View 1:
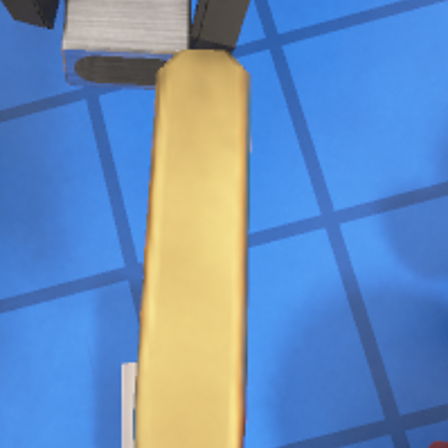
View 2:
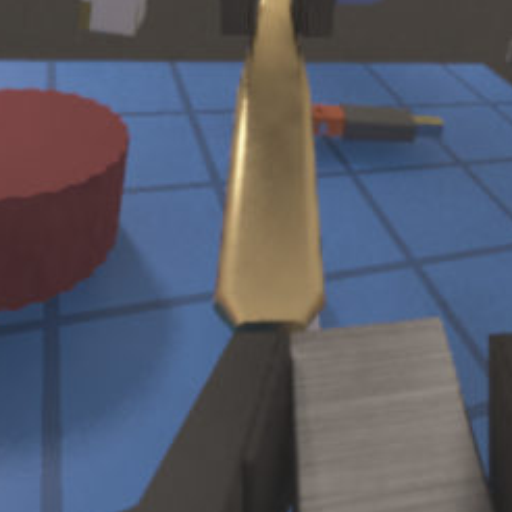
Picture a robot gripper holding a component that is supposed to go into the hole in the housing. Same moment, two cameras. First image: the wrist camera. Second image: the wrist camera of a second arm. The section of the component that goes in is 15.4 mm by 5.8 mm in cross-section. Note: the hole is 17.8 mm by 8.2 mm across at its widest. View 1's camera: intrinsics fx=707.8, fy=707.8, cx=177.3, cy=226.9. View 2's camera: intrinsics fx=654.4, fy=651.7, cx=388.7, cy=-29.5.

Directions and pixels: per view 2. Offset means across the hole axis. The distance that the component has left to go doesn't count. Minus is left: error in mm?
-12.2 mm
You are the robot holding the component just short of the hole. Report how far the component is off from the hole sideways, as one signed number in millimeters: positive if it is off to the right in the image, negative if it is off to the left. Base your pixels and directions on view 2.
-12.2 mm
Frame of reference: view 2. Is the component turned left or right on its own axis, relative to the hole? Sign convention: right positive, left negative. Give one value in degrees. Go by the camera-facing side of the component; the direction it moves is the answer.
4
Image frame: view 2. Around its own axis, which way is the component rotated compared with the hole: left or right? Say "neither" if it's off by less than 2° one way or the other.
right
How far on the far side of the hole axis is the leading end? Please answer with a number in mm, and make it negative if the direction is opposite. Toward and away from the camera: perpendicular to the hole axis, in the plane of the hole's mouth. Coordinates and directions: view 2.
-7.2
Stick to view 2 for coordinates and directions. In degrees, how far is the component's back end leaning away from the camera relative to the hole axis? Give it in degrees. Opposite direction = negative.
1
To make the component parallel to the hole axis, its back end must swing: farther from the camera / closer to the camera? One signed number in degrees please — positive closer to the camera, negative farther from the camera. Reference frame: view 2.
1
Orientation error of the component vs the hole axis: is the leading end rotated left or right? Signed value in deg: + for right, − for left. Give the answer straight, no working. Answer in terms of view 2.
-2
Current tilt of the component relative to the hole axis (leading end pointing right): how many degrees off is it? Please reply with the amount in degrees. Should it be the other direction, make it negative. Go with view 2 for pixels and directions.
-2
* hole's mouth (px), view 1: [126, 71]
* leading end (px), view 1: [204, 55]
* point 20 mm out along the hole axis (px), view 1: [121, 176]
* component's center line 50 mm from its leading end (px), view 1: [192, 360]
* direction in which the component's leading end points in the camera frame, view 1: [0.05, -0.93, 0.35]
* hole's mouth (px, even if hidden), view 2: [363, 351]
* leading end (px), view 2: [269, 329]
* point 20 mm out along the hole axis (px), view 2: [345, 241]
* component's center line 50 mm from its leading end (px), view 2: [273, 112]
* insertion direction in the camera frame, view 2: [0.18, 0.40, -0.90]
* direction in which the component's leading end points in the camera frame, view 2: [0.15, 0.38, -0.91]
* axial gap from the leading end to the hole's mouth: 0.3 mm
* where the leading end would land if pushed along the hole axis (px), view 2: [270, 332]
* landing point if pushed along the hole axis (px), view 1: [204, 54]
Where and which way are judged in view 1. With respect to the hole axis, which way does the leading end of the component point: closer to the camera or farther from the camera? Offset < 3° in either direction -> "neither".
neither
